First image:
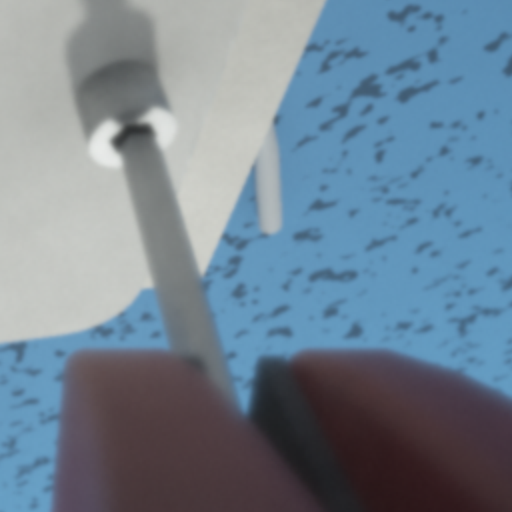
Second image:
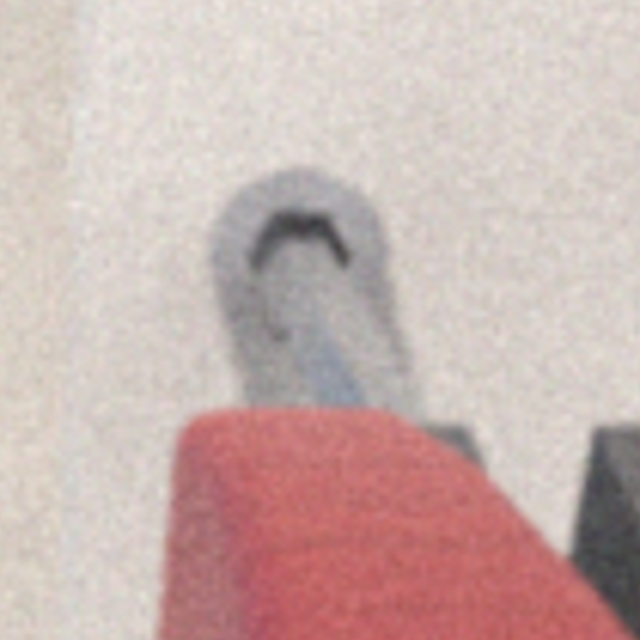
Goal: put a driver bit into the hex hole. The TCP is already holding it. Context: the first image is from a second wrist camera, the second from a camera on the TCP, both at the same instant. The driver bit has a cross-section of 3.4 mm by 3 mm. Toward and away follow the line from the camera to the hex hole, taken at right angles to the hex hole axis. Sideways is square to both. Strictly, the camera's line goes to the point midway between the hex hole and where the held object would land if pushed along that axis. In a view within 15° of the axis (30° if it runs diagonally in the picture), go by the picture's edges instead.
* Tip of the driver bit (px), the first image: [139, 148]
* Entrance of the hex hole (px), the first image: [132, 138]
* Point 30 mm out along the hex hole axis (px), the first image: [250, 475]
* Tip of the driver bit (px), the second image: [300, 275]
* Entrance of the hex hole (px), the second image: [298, 257]
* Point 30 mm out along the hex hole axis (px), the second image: [327, 285]
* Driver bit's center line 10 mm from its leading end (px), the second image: [350, 369]
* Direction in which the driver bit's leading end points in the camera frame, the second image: [0.00, -0.38, 0.93]
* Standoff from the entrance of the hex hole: 1.6 mm
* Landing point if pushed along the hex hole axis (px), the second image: [298, 274]
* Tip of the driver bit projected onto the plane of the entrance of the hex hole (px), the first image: [134, 132]

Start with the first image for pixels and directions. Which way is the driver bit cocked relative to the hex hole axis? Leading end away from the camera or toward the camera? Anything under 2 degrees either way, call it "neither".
Away

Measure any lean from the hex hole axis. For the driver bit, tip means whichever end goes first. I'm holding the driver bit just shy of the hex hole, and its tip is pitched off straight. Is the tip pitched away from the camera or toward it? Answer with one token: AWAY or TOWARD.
AWAY

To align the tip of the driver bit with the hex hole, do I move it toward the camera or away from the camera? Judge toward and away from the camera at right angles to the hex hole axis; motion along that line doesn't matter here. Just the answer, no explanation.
Away

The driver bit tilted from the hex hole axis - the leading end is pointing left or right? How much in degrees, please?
Right, 2 degrees

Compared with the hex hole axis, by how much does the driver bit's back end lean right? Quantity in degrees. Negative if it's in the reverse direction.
-2
